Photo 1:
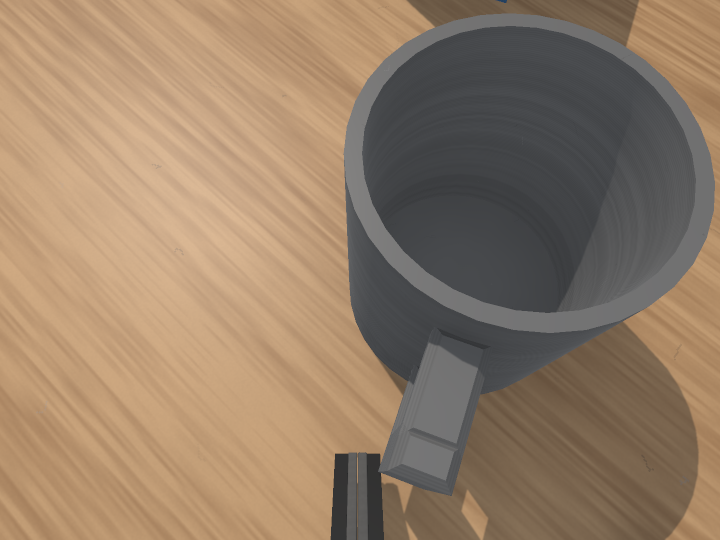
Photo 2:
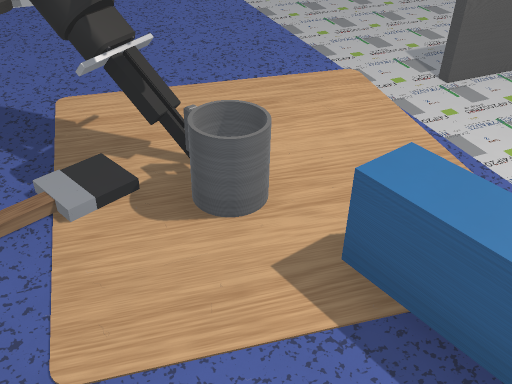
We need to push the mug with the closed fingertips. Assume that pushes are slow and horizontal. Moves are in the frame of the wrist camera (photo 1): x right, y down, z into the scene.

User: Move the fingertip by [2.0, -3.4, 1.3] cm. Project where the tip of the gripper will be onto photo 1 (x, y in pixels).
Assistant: [423, 344]

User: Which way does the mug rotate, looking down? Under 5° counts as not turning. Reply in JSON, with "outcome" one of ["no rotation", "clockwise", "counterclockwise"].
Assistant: {"outcome": "no rotation"}
